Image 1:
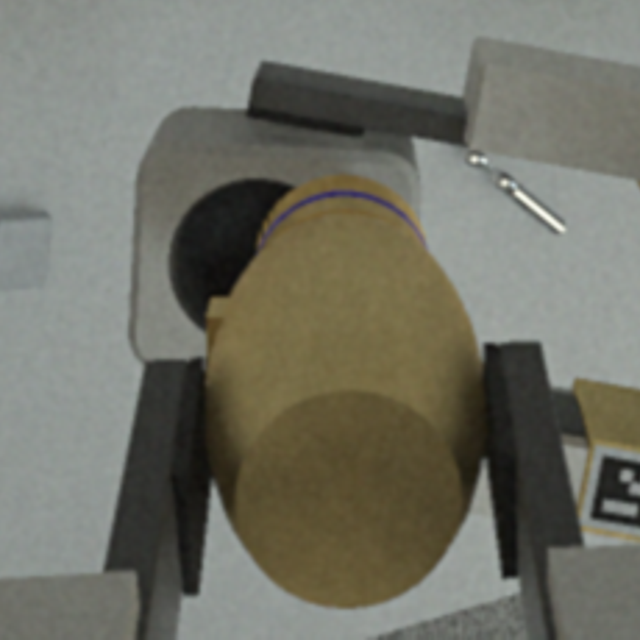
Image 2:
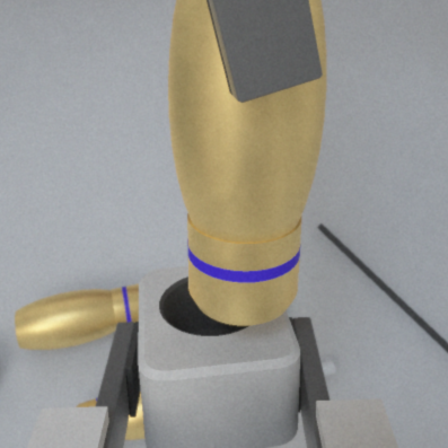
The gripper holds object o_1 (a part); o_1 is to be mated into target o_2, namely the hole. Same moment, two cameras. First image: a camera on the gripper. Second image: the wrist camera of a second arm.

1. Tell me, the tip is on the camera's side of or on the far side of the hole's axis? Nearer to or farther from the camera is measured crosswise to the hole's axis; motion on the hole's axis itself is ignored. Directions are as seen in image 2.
Camera's side
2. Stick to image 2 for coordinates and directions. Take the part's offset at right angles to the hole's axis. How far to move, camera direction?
13.4 mm away from the camera.
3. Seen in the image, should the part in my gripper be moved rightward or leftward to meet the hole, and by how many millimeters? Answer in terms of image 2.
Leftward, 8.3 mm
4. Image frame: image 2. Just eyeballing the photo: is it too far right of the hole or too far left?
It's too far right.
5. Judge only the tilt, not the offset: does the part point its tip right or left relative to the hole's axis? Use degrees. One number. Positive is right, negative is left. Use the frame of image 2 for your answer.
-1.4
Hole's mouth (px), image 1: [256, 264]
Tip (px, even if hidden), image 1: [342, 252]
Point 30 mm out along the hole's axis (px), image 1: [244, 331]
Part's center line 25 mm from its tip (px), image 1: [343, 305]
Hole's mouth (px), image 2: [212, 301]
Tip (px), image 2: [242, 295]
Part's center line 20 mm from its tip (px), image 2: [244, 226]
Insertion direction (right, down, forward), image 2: [0.02, 0.93, 0.36]
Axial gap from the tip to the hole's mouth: 11.3 mm
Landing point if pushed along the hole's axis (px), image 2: [243, 331]
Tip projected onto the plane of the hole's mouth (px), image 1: [342, 230]
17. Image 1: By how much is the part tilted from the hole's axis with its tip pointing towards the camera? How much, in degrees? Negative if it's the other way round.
-1.4
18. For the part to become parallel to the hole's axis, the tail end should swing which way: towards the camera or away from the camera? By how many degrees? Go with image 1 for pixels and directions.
1.4° away
